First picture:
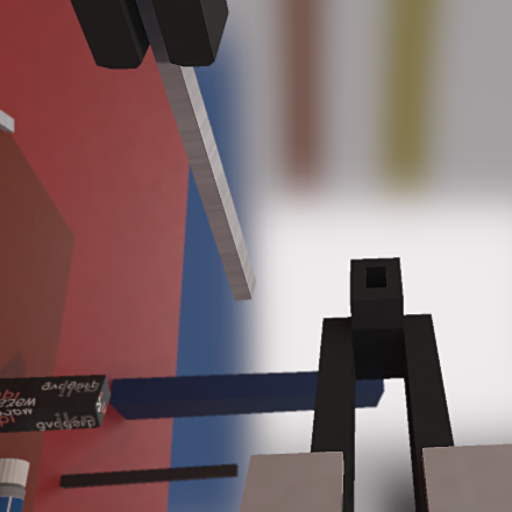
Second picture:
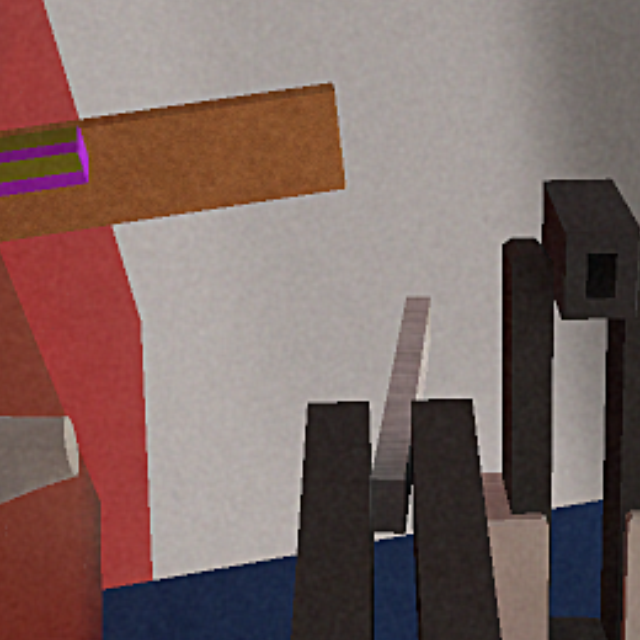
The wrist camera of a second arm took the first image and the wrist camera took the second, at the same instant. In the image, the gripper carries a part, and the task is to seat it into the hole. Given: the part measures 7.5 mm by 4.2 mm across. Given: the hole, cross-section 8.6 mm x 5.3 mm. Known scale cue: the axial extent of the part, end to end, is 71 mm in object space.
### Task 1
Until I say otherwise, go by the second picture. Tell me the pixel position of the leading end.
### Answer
(418, 317)
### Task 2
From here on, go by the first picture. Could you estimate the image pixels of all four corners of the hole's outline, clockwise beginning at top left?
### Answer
(365, 267), (385, 266), (386, 287), (365, 288)
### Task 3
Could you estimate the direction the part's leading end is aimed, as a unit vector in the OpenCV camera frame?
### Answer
[0.11, 0.79, 0.60]
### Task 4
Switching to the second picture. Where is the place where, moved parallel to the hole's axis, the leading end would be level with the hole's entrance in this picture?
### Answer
(418, 312)
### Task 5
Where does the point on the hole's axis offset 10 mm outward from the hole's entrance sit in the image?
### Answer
(611, 297)
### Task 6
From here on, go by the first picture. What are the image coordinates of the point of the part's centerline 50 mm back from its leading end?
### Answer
(184, 93)
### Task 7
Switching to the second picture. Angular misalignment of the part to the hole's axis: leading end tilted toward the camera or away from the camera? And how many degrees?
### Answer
away, 4.9°
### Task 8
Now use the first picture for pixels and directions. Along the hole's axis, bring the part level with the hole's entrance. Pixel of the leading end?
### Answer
(247, 297)
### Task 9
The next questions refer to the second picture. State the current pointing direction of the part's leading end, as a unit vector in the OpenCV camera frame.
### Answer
[0.05, -0.35, 0.94]
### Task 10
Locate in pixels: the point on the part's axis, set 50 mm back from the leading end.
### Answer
(399, 434)
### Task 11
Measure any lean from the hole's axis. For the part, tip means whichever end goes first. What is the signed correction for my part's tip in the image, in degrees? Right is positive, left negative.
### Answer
-3.8°
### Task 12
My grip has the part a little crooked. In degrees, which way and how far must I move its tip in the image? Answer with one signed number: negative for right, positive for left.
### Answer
3.8°
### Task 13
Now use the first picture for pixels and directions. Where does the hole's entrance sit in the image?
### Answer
(375, 277)
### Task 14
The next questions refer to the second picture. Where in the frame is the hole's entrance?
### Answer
(601, 276)
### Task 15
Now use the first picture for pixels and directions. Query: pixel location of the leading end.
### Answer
(245, 291)
